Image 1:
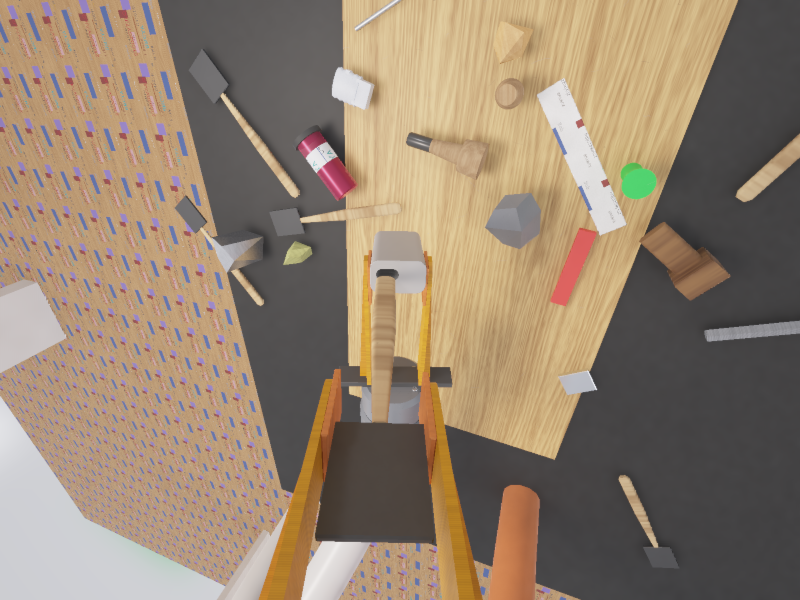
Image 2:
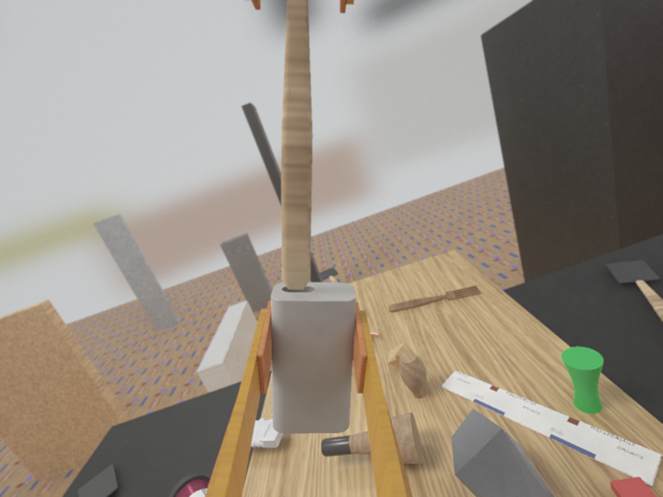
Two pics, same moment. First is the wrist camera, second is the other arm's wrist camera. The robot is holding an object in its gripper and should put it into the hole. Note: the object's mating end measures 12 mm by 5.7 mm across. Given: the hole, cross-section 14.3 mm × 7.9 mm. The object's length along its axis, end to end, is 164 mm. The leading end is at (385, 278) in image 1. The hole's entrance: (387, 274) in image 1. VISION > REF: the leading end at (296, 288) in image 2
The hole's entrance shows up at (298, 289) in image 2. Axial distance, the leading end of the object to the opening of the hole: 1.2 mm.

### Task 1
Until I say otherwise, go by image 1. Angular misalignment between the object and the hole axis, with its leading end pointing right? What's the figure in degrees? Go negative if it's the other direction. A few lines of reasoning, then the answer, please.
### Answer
Leading end at (385, 278)
50 mm back along its center line: (384, 317)
If it were straight, that would be at (384, 317)
The difference has a component of 0.0 px right
At about 1.96 px/mm, that's 0.0 / 1.96 = 0.0 mm
Its back end leans asin(0.0 / 50) = 0° that way
Answer: 0
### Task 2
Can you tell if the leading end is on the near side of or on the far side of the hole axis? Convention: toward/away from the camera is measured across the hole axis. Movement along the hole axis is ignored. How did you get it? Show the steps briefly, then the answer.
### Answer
Image 1: leading end at (385, 278), hole at (387, 274)
Image 2: leading end at (296, 288), hole at (298, 289)
Let g be the gap along the axis, d the offset away from image 1's camera, and s the offset to the right in image 1
s ≈ -0.9 mm
In image 1 it looks 2.4 mm out along the axis: 0.39 g + 0.92 d = 2.4
In image 2 it looks 0.4 mm out along the axis: 0.94 g - 0.35 d - 0.03 s = 0.4
Solving: g = 1.2 mm, d = 2.1 mm
Answer: far side
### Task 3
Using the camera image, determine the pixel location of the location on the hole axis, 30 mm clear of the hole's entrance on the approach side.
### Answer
(386, 296)
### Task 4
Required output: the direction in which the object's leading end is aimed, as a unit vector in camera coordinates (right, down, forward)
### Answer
[-0.02, -0.45, 0.89]
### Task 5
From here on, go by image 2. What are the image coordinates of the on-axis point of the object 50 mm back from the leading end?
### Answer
(296, 167)
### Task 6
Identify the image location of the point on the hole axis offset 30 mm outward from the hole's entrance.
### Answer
(299, 220)
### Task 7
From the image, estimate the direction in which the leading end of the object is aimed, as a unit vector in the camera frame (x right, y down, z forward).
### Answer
[-0.03, 0.97, 0.23]
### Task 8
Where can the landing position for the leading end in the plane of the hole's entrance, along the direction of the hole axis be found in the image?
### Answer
(295, 290)
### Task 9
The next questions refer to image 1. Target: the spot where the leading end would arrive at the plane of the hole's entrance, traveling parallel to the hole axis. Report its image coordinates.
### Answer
(385, 277)
